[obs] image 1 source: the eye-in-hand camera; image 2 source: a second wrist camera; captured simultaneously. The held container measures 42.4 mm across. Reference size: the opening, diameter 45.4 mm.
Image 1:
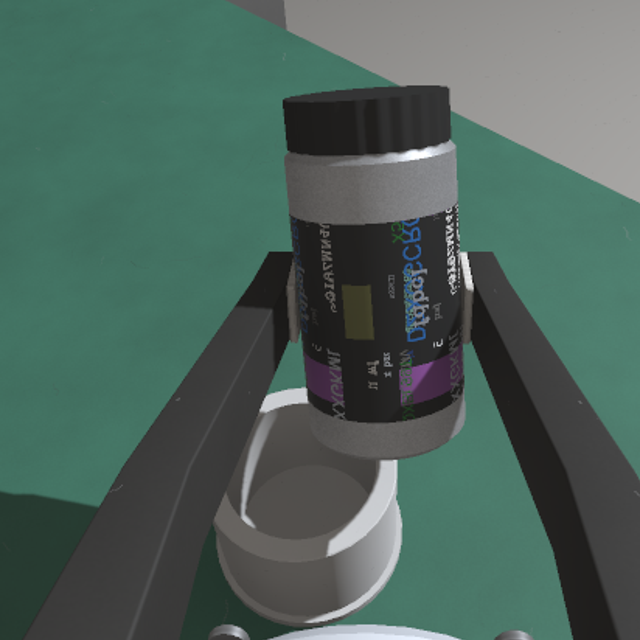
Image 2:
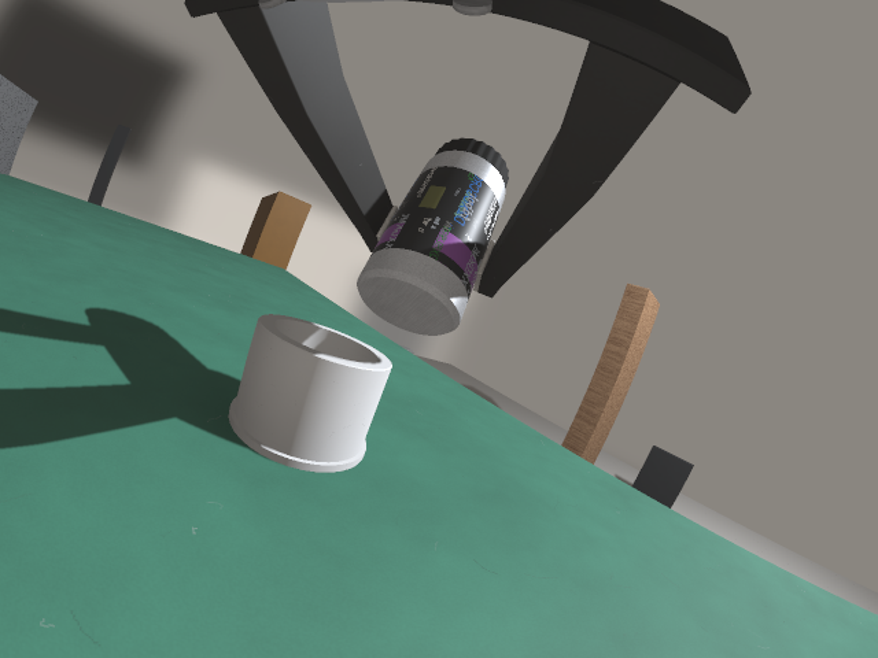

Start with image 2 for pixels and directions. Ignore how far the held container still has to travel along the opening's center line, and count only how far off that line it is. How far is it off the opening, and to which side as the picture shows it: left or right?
24.8 mm to the right

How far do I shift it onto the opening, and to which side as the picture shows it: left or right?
24.8 mm to the left

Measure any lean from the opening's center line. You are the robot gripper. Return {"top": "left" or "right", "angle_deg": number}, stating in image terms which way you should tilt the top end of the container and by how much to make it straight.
{"top": "left", "angle_deg": 5}

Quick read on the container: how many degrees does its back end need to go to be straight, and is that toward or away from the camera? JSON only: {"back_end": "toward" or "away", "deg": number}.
{"back_end": "toward", "deg": 28}

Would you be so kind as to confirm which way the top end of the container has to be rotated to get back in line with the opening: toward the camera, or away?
Toward

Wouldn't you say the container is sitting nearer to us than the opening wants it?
Yes
